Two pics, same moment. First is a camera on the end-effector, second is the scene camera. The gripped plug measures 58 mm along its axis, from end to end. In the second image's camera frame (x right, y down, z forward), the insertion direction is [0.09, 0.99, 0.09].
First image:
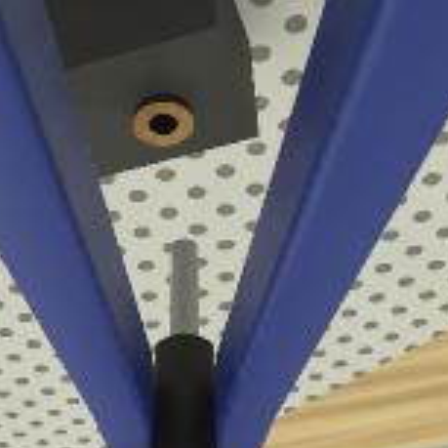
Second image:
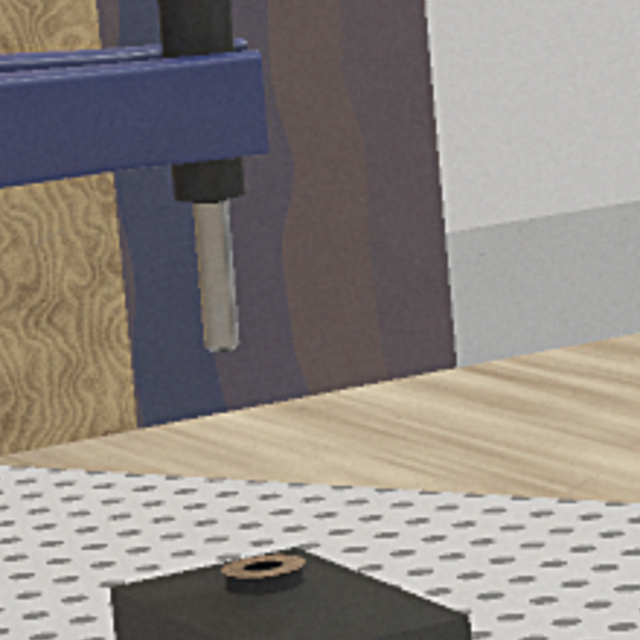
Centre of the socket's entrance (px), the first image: (163,124)
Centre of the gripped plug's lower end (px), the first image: (184,243)
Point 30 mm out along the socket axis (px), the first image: (170,279)
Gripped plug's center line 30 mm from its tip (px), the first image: (184,426)
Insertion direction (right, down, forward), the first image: [-0.04, -0.88, 0.47]
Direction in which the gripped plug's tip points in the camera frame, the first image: [0.00, -0.89, 0.46]
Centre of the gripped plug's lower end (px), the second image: (222,349)
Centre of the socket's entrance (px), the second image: (263,566)
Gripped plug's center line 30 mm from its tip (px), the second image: (201,92)
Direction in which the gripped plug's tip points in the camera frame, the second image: [0.07, 0.99, 0.13]
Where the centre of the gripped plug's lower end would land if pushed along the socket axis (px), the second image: (242,564)
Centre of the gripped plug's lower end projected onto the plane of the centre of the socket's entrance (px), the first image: (177,114)
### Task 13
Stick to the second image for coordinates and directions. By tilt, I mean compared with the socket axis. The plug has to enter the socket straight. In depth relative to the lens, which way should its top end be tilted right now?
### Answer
Away from the lens
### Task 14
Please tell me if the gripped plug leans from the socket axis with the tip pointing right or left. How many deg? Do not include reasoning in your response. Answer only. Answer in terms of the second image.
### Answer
Left, 1°
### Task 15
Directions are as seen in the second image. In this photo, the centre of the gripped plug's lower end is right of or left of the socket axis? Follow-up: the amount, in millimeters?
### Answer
Left, 2.3 mm
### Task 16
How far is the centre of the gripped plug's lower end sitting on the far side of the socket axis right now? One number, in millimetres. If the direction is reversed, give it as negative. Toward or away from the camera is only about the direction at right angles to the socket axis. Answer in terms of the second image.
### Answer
+2.1
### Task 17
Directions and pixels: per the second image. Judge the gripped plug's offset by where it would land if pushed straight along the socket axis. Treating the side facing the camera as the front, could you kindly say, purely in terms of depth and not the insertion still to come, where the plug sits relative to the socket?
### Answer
Behind it
